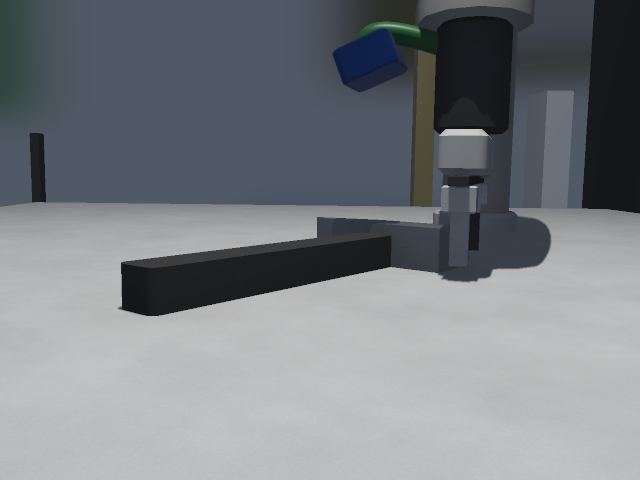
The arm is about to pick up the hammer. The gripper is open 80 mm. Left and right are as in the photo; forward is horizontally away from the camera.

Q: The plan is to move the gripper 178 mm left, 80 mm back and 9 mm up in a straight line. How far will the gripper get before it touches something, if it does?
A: About 43 mm
